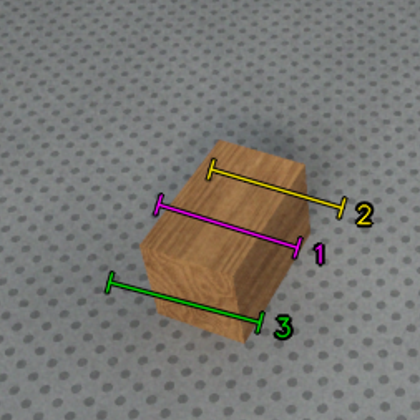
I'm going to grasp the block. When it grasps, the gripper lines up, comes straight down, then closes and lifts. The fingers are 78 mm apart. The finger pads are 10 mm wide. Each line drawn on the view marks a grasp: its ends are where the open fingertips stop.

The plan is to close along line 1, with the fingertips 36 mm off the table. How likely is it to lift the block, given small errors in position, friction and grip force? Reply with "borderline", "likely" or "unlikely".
likely
